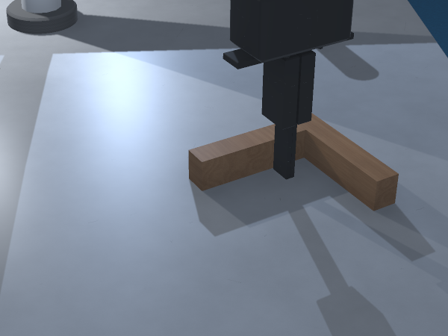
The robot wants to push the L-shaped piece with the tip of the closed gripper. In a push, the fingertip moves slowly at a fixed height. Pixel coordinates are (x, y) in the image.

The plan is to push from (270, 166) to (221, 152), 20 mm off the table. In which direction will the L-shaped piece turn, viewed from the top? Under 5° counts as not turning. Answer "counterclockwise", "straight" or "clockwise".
clockwise
